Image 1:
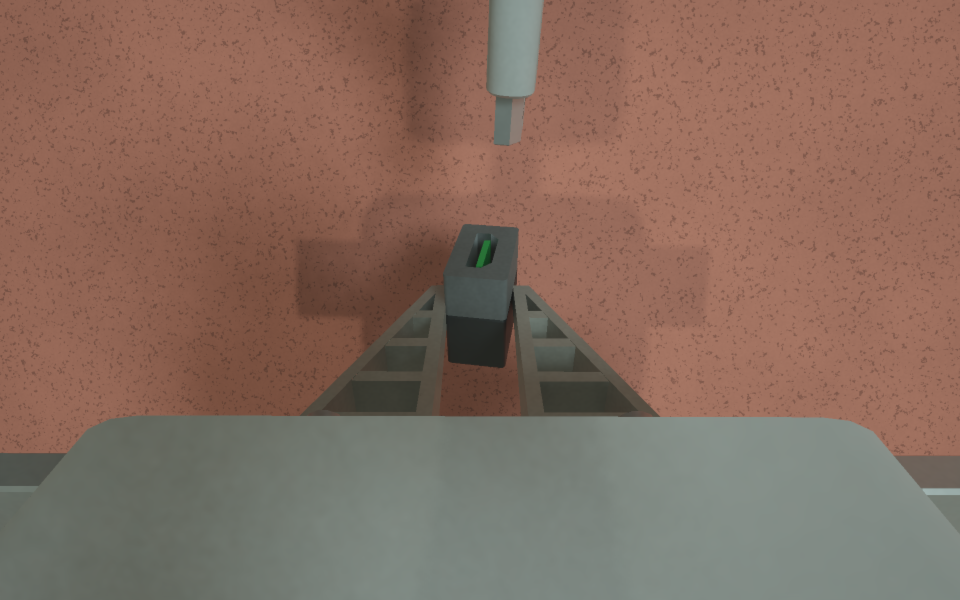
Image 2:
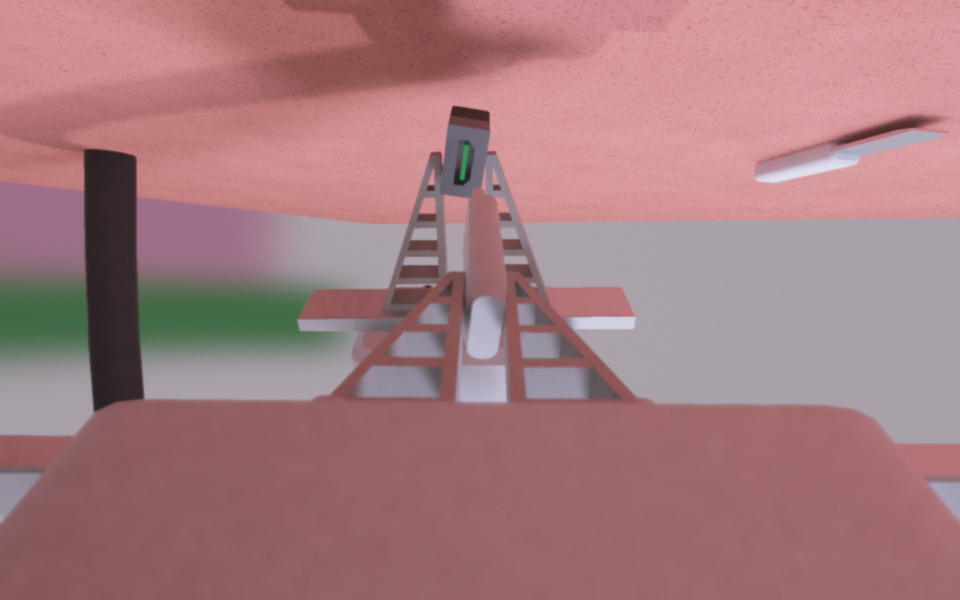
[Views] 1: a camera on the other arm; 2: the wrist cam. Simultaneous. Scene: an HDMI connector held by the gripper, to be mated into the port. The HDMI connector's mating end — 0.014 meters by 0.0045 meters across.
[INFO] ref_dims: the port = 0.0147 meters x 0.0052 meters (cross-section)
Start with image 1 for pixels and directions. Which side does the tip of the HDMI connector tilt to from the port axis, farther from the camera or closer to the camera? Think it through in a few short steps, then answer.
If it were straight, the HDMI connector would be seen about 72° from end-on
It's seen about 68° from end-on
Its tail end leans 72 - 68 = 4° closer to the camera, so its tip points farther from the camera
=> farther
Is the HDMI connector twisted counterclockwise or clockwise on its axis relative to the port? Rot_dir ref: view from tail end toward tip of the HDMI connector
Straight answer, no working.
counterclockwise
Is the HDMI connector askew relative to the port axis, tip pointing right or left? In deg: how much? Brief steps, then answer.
Tip at (509, 130)
20 mm back along its center line: (517, 6)
If it were straight, that would be at (512, 4)
The difference has a component of 5.1 px right
At about 6.33 px/mm, that's 5.1 / 6.33 = 0.8 mm
Its tail end leans asin(0.8 / 20) = 2° that way, so its tip points left
=> left, 2°
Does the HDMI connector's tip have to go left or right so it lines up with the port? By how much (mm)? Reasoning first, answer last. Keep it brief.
Tip at (509, 130), port at (483, 249)
Gap along the axis ≈ 27.2 mm
Pushed straight in, it lands at (506, 259)
Its miss has a component of 23.3 px right
Scale that way ≈ 4.69 px/mm
Offset = 23.3 / 4.69 = 5.0 mm
=> left, 5.0 mm
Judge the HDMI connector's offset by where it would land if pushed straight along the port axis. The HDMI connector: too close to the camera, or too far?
Too close
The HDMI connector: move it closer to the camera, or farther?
Farther
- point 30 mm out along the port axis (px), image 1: (482, 108)
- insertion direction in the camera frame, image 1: [0.01, 0.82, 0.58]
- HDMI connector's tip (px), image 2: (478, 211)
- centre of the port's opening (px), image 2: (464, 163)
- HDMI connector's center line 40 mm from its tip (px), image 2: (483, 300)
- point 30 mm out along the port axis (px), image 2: (460, 201)
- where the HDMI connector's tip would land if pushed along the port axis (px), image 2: (479, 176)
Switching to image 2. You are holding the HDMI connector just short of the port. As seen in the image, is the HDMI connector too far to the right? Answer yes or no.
Yes
